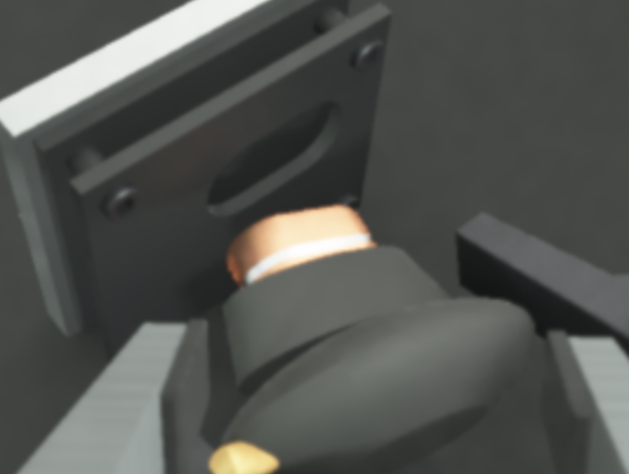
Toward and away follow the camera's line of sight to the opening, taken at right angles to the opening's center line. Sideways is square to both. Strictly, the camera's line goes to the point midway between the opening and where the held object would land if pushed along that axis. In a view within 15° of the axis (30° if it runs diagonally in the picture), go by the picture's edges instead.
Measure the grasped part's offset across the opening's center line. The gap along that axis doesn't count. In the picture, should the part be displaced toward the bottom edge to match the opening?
No
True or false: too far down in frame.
True
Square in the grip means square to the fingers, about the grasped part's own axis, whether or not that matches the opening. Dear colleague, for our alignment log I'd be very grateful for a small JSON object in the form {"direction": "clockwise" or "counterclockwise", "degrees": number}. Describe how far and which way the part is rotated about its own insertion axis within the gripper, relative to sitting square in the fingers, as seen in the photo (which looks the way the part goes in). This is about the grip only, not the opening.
{"direction": "clockwise", "degrees": 22}
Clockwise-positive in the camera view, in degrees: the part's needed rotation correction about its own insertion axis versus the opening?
-23°
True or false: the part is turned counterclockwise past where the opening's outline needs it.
False
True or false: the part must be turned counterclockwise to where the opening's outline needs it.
True
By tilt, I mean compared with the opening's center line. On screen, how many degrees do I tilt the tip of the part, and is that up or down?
13°, down
